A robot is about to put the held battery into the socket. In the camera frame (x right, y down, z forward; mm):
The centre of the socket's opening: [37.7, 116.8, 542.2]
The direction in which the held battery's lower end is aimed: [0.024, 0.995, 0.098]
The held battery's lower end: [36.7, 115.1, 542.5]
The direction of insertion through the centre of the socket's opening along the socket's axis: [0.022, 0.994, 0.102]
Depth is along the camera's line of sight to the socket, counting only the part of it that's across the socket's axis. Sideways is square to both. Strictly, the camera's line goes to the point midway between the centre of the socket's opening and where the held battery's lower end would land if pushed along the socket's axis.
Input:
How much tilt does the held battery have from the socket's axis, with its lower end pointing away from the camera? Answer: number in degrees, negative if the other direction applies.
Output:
0

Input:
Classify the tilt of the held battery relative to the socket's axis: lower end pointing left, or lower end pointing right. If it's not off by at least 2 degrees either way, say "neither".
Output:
neither

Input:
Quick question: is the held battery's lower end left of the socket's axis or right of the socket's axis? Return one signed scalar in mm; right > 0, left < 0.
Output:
-1.0
